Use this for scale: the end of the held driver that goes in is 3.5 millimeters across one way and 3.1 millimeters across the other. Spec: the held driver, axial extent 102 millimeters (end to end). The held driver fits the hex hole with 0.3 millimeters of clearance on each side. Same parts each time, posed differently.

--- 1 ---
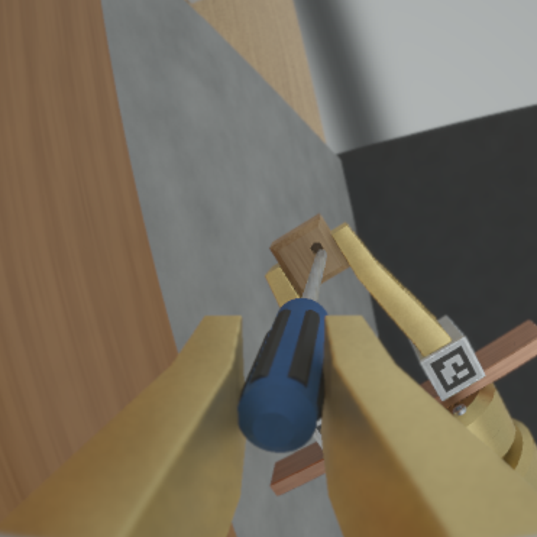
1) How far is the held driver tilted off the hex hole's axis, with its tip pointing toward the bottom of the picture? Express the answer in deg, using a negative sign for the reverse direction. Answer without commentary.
-3
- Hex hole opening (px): [316, 248]
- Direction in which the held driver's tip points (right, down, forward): [0.09, -0.29, 0.95]

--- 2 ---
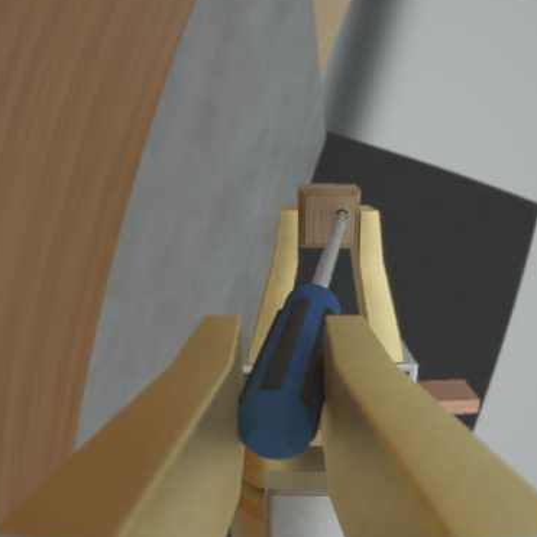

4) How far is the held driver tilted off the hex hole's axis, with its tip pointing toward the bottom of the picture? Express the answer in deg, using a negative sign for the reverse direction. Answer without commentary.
-7
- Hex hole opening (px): [341, 214]
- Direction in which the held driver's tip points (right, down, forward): [0.16, -0.42, 0.89]

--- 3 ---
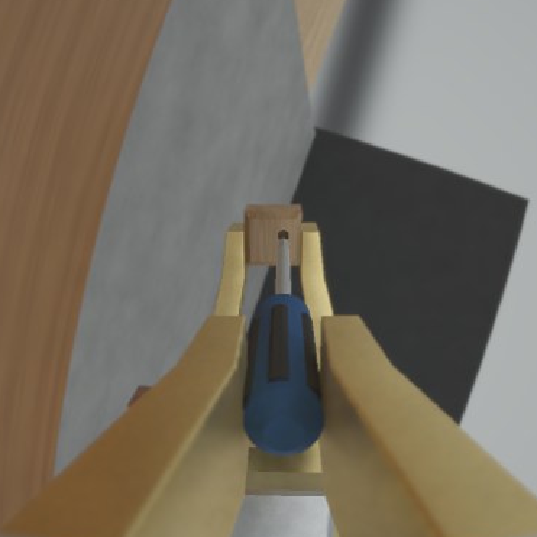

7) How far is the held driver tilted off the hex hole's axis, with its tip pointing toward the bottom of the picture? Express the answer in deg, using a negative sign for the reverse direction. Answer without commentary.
0
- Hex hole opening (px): [283, 235]
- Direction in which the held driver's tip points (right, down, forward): [-0.04, -0.33, 0.94]

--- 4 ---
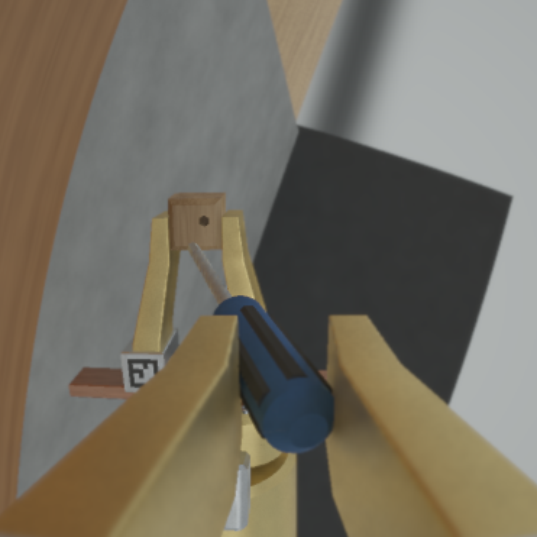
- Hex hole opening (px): [204, 221]
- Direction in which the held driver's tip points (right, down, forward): [-0.34, -0.31, 0.89]

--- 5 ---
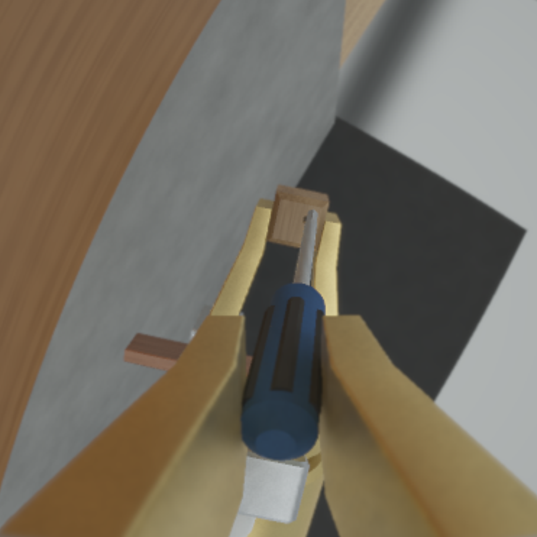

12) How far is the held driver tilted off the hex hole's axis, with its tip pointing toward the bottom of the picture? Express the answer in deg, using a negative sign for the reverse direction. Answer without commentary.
-4
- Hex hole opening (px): [307, 220]
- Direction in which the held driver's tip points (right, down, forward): [0.06, -0.43, 0.90]

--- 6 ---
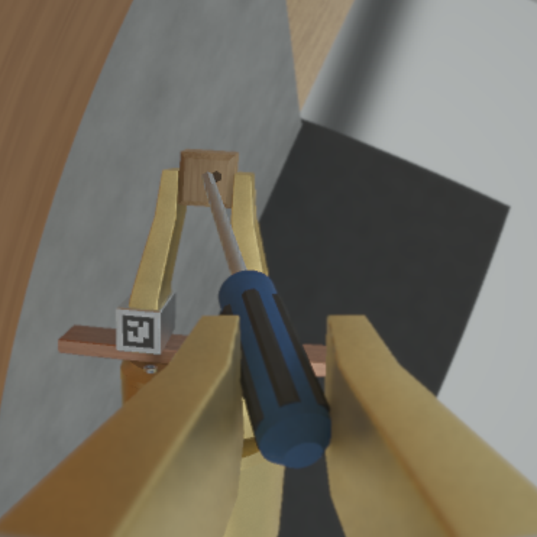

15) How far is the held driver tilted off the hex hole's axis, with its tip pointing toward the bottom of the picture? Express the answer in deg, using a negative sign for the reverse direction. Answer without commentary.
-15
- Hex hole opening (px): [216, 176]
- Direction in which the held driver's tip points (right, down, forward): [-0.28, -0.55, 0.79]

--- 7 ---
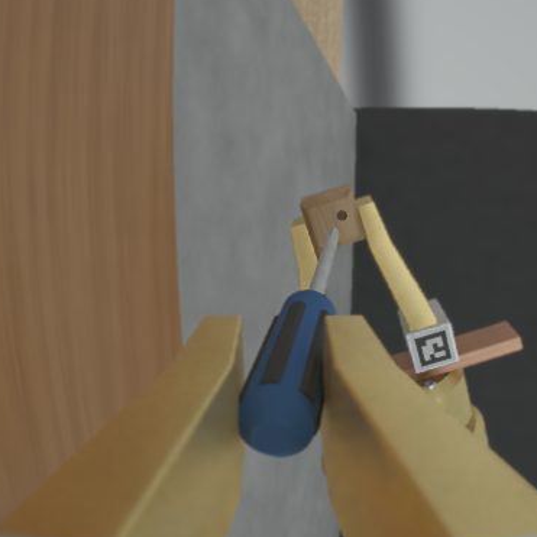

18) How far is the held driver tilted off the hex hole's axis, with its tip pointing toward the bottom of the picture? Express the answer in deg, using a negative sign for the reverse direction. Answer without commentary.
-1
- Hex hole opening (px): [342, 215]
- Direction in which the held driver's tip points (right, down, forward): [0.13, -0.36, 0.92]

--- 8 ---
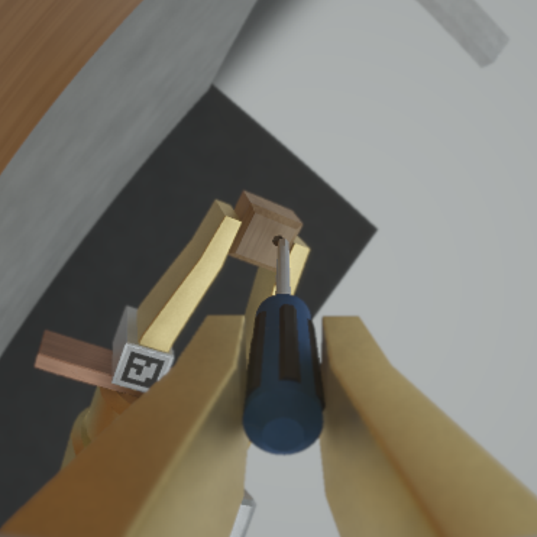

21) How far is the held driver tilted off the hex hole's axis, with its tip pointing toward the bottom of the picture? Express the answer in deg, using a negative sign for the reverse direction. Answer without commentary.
8
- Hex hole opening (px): [278, 240]
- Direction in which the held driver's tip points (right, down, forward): [-0.04, -0.33, 0.94]
